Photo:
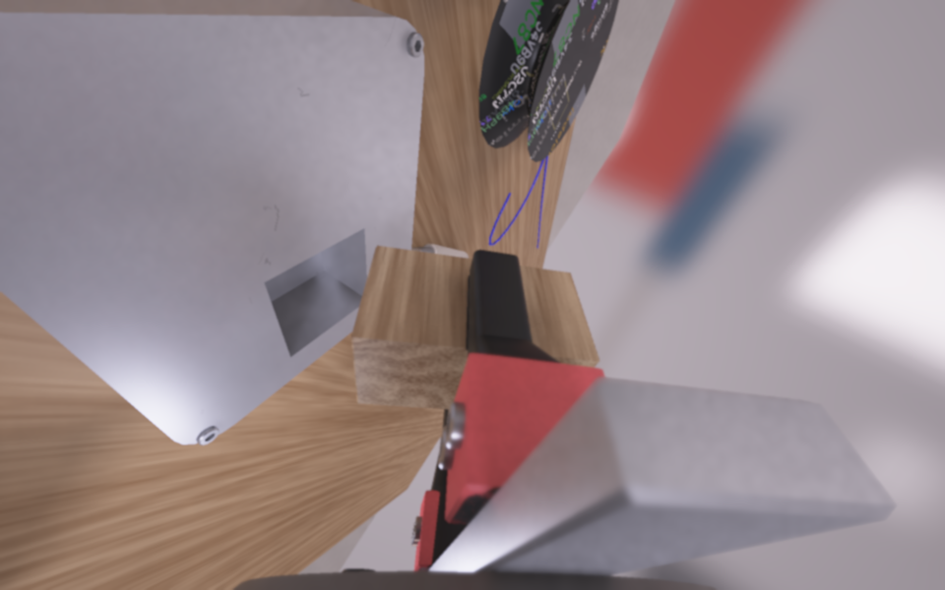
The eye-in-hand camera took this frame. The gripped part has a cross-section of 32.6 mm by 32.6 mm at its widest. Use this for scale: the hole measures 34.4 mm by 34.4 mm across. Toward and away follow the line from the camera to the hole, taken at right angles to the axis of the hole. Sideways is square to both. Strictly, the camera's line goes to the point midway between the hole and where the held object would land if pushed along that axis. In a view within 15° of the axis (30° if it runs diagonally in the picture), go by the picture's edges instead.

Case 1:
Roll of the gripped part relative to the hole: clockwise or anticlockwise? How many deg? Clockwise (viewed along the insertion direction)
0.0 deg
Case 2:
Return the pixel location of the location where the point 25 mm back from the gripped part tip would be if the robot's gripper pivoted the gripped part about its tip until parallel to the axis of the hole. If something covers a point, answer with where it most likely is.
(435, 372)
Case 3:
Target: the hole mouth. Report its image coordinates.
(327, 293)
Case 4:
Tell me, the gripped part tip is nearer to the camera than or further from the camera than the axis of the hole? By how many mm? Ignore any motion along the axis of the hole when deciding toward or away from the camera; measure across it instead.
6.5 mm nearer
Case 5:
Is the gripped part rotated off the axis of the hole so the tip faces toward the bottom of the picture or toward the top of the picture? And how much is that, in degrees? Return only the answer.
29.1 deg down
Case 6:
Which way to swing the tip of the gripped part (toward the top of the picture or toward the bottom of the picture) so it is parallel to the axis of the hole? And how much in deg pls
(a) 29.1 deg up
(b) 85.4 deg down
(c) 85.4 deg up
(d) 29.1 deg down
a
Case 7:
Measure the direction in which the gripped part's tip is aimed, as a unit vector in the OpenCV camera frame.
[-0.98, -0.12, -0.16]
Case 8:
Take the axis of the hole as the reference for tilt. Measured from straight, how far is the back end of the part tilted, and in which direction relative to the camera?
19.0°, away from the camera
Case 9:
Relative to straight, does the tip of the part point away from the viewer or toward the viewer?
toward
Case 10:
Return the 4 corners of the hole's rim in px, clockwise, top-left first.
(264, 282), (364, 228), (368, 300), (290, 357)
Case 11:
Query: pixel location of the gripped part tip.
(366, 324)
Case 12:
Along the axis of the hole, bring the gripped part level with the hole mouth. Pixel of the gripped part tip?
(314, 288)
